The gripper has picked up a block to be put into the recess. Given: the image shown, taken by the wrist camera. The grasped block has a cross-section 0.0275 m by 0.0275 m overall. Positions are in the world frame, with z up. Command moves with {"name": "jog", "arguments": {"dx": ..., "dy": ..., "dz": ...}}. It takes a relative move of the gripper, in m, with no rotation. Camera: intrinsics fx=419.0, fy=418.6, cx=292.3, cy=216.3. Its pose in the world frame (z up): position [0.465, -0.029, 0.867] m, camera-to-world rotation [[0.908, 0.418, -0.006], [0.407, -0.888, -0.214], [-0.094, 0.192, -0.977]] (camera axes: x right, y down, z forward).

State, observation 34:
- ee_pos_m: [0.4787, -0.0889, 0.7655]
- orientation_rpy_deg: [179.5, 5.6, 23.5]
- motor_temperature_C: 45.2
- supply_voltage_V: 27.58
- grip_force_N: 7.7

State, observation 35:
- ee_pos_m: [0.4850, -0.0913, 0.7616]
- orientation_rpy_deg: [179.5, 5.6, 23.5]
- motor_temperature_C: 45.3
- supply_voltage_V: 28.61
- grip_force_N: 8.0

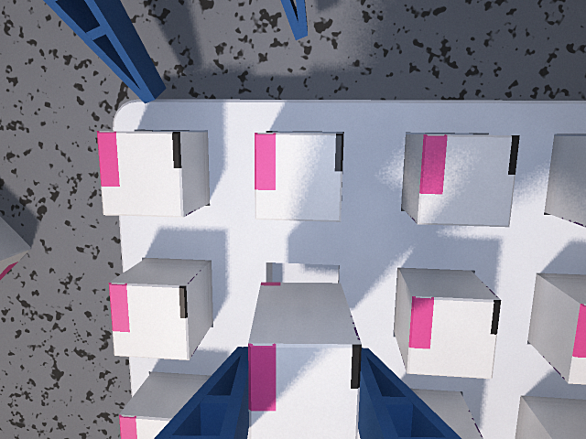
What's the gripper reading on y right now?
-0.0913
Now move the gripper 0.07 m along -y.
{"name": "jog", "arguments": {"dx": 0.0000, "dy": -0.0700, "dz": 0.0000}}
